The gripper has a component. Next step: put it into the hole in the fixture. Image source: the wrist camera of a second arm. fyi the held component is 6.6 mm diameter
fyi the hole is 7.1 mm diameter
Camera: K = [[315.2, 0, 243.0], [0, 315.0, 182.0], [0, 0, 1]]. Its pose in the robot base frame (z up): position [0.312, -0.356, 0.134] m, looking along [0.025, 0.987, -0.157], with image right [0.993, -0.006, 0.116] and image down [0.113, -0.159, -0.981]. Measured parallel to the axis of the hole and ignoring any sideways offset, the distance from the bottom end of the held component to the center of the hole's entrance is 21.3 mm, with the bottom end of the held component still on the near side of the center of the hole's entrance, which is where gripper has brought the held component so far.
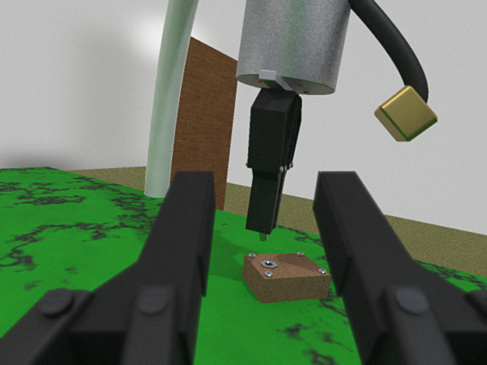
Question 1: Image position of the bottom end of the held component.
[263, 239]

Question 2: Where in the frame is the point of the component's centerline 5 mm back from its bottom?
[263, 234]

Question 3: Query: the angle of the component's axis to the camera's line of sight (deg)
69 deg

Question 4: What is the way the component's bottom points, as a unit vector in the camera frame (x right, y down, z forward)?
[0.16, 0.97, 0.18]

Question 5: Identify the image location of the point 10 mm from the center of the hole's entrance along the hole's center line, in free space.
[270, 253]

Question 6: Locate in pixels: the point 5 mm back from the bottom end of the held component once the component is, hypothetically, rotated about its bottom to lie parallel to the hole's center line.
[264, 234]

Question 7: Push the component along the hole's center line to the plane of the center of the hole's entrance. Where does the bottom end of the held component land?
[260, 262]

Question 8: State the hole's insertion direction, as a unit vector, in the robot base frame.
[0.00, 0.00, -1.00]

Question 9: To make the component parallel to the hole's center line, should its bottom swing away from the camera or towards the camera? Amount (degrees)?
Hard to tell from this view: somewhere between 15 deg towards and 18 deg away. I'd look again from closer, or from another side.

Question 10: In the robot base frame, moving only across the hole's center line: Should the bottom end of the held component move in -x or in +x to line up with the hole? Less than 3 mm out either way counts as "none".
+x

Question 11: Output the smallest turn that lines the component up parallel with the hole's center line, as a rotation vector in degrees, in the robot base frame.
[-1, 16, 0]

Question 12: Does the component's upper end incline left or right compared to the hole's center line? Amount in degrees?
Hard to tell from this view: probably between 26 deg left and 7 deg right. A closer look or another angle would help.
